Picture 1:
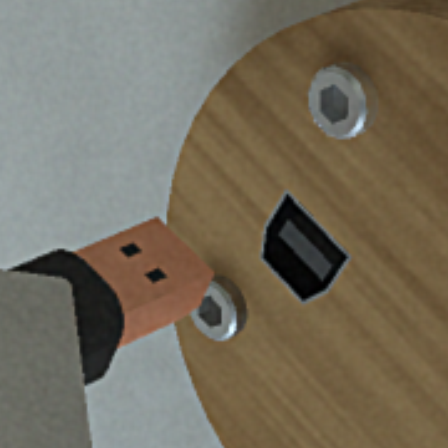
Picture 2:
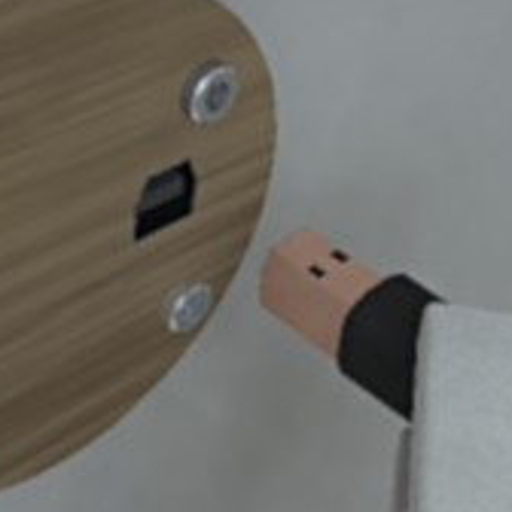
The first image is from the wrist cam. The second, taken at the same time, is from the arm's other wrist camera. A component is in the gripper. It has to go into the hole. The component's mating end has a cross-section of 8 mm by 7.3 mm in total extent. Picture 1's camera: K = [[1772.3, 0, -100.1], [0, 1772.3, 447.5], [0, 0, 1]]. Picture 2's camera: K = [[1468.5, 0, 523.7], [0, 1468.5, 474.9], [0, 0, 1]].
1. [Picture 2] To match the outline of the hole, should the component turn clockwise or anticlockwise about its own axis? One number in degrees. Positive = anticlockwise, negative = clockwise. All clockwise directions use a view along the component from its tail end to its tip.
-5
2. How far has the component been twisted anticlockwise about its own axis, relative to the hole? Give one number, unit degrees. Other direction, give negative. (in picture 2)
5
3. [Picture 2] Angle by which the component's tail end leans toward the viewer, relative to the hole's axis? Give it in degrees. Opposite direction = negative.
0
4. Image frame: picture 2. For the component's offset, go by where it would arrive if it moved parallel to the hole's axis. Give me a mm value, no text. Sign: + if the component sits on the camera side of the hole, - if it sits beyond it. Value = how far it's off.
-3
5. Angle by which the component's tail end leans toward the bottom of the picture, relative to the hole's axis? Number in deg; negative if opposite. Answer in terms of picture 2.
0
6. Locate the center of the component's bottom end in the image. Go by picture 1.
(175, 271)
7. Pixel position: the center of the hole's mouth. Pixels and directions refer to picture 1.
(299, 252)
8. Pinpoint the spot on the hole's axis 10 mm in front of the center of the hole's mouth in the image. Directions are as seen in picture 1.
(228, 285)
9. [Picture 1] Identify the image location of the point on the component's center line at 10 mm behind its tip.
(96, 306)
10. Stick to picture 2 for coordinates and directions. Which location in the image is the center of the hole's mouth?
(165, 198)
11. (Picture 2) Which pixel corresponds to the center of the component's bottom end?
(285, 261)
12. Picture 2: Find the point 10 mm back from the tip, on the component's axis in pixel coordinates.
(355, 311)
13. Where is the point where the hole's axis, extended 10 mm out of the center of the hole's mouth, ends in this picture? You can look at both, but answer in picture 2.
(233, 247)
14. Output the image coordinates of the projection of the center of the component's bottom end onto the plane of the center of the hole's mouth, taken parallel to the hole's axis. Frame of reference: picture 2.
(188, 192)
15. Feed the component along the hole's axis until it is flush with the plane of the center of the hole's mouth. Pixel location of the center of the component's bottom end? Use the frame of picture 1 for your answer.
(279, 224)
